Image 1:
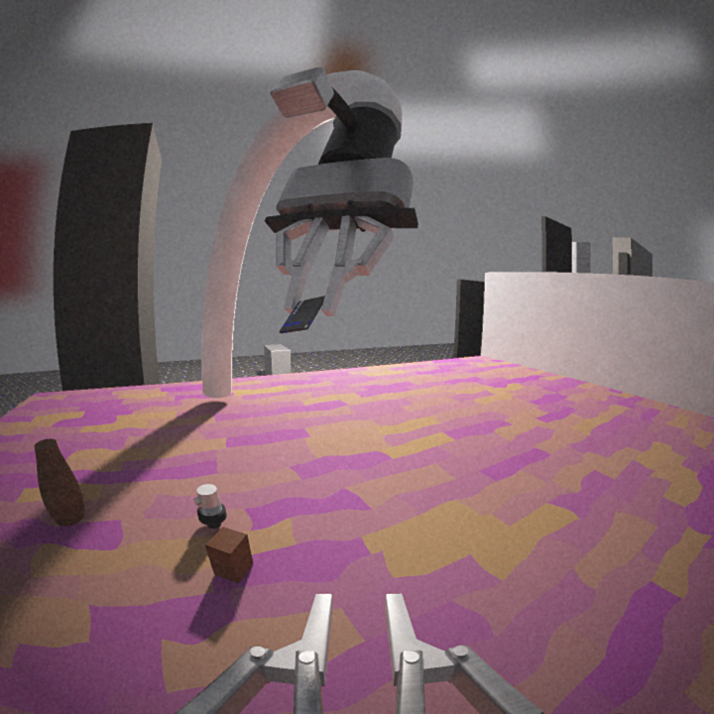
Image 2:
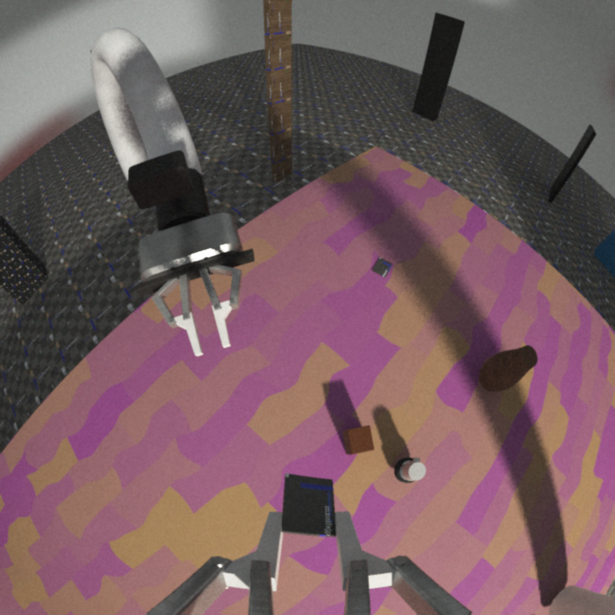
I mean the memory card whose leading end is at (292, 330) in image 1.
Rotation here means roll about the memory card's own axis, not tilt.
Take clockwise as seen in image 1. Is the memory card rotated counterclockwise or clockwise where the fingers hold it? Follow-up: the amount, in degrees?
counterclockwise, 15.3 deg
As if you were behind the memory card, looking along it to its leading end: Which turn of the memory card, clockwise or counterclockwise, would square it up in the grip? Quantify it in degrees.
counterclockwise, 15.3 deg
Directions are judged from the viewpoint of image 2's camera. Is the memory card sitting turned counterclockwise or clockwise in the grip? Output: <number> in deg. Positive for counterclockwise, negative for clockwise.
-15.3
